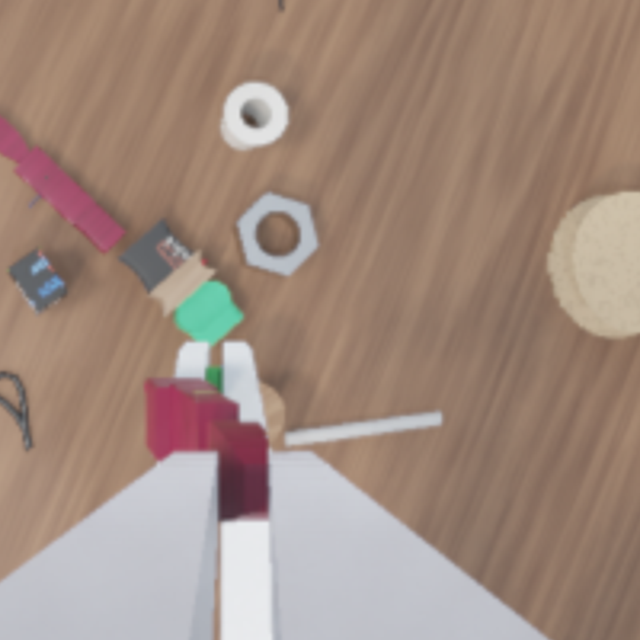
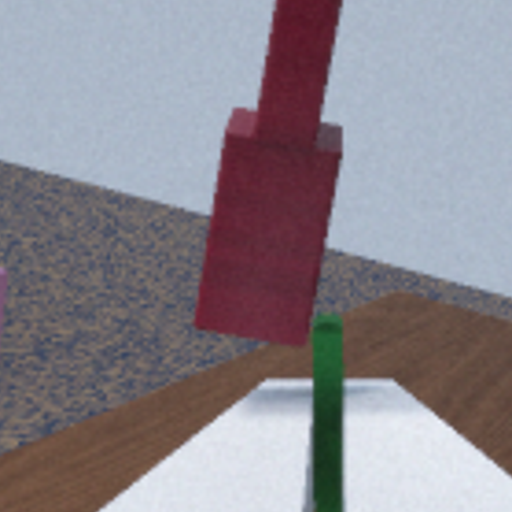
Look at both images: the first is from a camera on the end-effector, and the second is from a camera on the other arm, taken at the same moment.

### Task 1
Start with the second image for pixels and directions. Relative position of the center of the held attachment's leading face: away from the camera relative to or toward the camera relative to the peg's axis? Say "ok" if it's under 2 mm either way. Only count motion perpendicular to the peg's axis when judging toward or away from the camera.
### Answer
Toward

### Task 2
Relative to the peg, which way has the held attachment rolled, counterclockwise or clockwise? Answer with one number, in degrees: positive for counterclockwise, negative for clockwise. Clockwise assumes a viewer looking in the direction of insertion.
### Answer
1

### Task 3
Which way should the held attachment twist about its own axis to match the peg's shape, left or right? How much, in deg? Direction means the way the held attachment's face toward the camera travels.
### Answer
1 degree left

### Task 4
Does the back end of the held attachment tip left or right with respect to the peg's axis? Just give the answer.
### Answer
Right

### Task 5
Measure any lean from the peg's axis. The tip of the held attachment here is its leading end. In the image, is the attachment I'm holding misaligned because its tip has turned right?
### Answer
No

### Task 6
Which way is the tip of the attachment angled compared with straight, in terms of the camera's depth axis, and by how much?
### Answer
Away from the camera, 6°

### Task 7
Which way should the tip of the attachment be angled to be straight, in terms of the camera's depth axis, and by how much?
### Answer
Toward the camera, 6°
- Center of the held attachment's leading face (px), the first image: (173, 412)
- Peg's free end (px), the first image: (213, 381)
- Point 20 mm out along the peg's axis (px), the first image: (208, 380)
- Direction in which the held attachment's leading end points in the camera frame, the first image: [-0.17, -0.11, 0.98]
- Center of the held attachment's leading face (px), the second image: (252, 317)
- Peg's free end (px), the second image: (327, 318)
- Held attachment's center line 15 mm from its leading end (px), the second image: (279, 166)
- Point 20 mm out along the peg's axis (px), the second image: (325, 118)
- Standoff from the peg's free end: 1.6 mm
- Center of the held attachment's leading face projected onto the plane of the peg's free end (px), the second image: (253, 333)
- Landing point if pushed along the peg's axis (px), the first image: (174, 412)

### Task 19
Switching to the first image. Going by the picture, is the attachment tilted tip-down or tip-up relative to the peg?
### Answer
tip-up

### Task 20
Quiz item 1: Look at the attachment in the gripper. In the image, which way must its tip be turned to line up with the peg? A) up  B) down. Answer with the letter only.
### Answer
B

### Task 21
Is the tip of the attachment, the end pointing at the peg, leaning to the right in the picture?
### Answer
No

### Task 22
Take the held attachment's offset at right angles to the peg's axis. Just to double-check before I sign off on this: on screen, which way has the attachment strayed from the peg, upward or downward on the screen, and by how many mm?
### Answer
Downward, 5.7 mm
